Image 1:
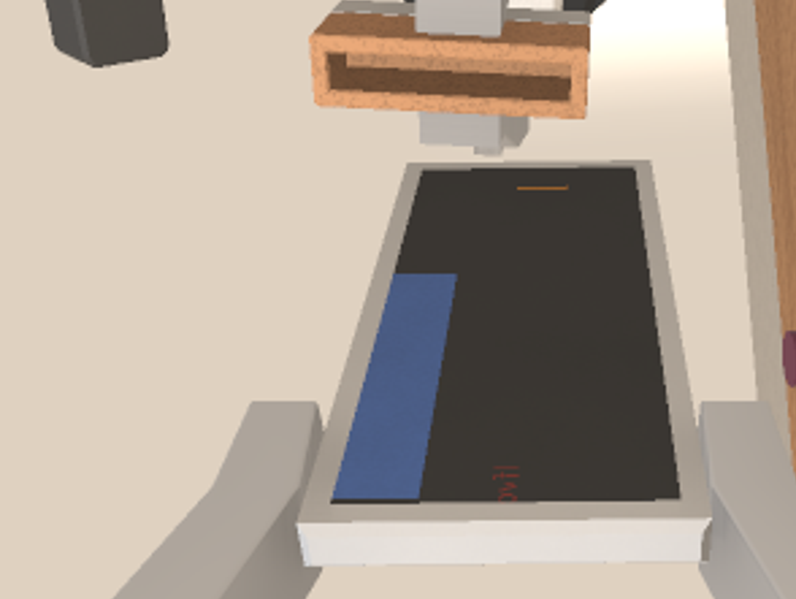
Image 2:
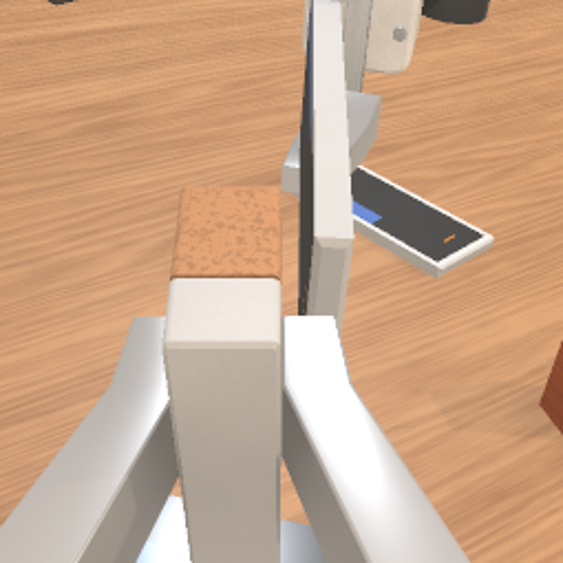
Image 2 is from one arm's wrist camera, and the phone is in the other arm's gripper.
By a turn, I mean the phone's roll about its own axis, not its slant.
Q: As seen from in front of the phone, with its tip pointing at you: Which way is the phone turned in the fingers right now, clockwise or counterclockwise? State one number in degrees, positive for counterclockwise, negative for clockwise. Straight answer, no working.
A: -0.7
